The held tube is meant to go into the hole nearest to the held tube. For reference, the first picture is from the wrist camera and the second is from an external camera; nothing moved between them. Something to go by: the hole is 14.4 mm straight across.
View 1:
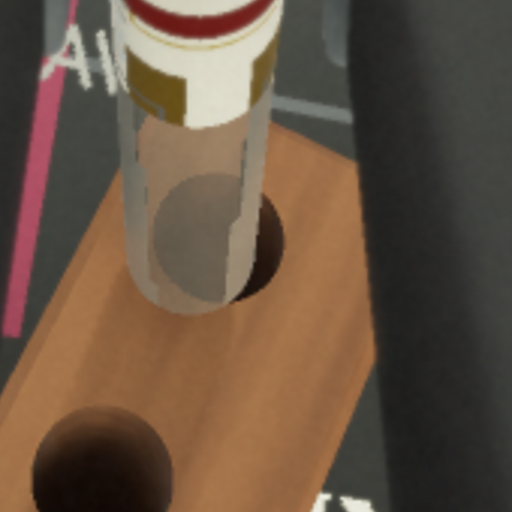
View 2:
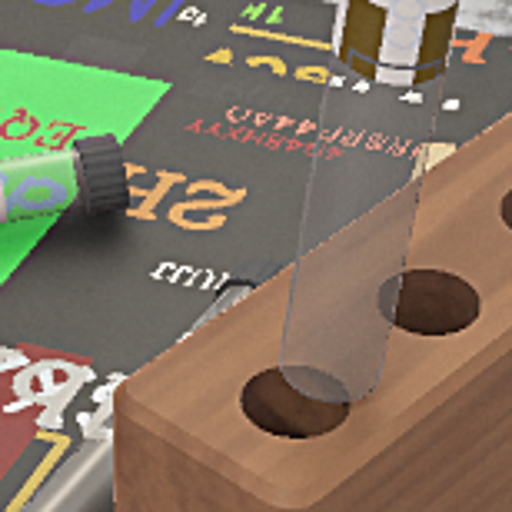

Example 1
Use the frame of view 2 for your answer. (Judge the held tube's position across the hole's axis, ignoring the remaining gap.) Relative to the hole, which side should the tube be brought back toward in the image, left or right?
Left
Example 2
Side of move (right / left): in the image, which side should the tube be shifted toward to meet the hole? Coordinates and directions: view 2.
Left
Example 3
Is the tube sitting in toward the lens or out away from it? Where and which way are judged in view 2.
out
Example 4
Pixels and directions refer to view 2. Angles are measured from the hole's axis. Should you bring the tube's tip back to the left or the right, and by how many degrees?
The right, 5°
